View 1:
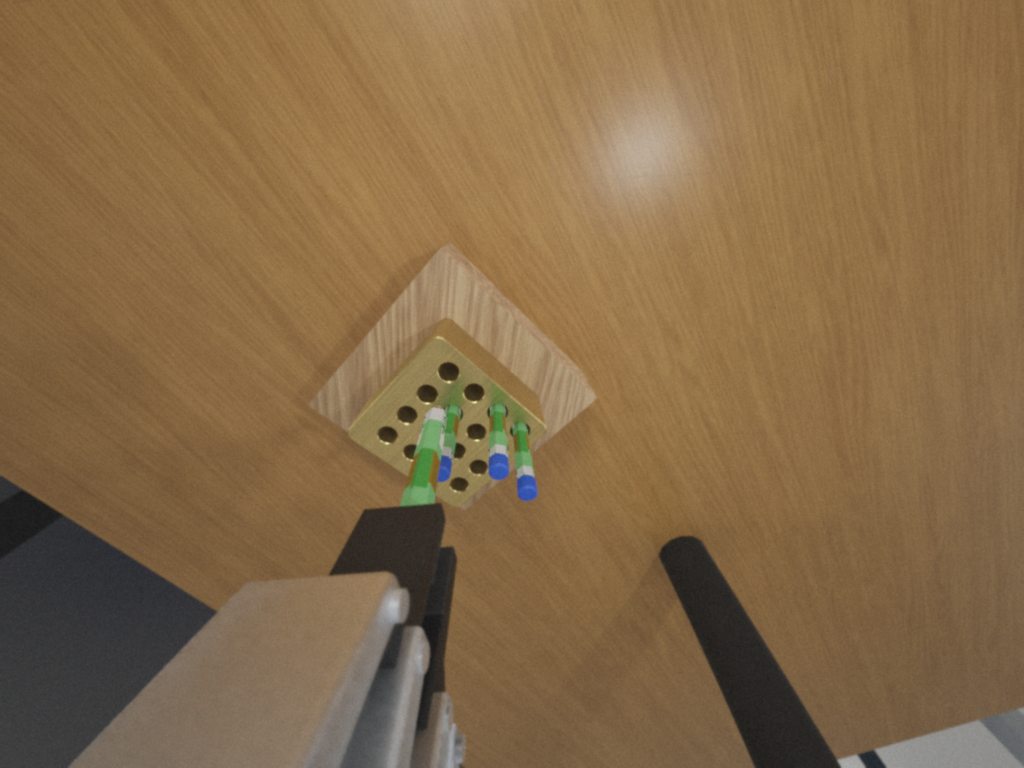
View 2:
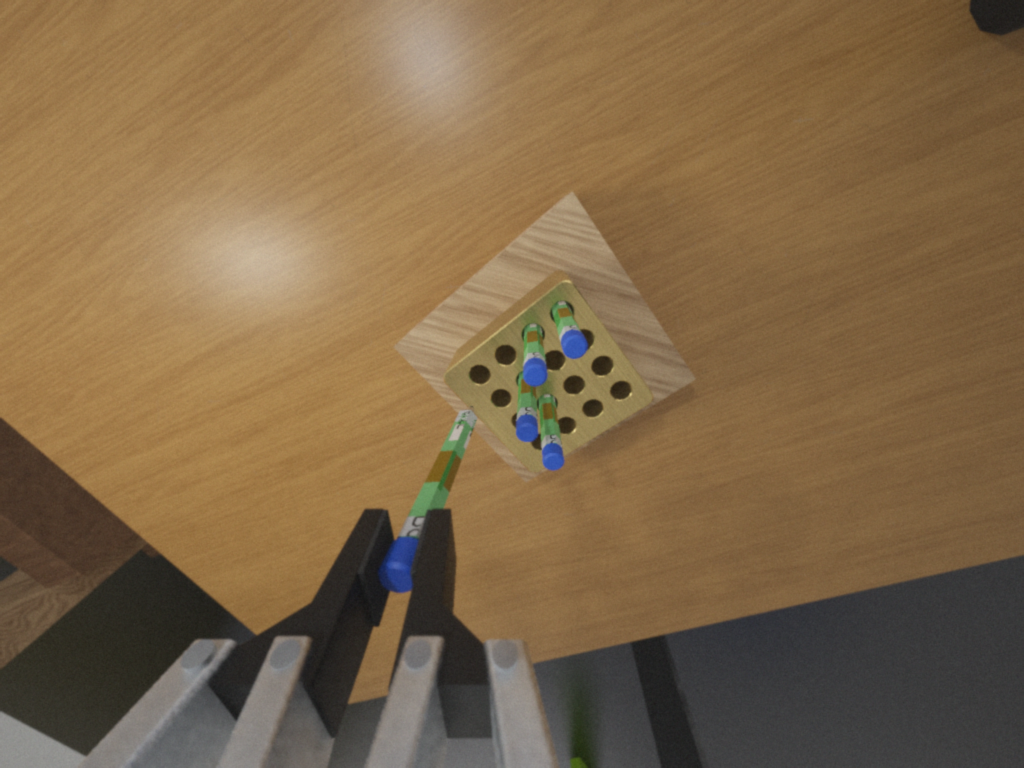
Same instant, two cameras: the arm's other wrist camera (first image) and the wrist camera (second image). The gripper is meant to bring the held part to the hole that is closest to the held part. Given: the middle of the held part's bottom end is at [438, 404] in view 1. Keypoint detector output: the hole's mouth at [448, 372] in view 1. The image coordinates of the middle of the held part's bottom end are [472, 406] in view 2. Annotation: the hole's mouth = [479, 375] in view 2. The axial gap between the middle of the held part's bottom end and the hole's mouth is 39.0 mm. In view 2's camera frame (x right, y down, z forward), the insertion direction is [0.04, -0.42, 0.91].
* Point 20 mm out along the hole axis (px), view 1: [444, 386]
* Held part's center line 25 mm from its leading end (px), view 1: [433, 429]
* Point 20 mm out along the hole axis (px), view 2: [475, 389]
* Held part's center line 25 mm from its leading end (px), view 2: [461, 431]
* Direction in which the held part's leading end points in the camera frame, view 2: [0.08, -0.36, 0.93]
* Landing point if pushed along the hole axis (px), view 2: [481, 376]
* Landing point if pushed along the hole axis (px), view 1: [448, 373]
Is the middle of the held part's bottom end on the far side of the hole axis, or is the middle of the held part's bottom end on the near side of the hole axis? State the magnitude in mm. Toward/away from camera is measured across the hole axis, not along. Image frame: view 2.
0.3 mm to the far side
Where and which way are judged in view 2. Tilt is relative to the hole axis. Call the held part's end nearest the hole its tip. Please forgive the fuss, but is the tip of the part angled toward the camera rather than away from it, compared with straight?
No
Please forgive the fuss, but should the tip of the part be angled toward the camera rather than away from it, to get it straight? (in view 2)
Yes
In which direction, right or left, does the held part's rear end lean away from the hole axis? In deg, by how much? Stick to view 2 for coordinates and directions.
3° left
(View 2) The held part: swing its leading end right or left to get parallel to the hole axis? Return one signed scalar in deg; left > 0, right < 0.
3
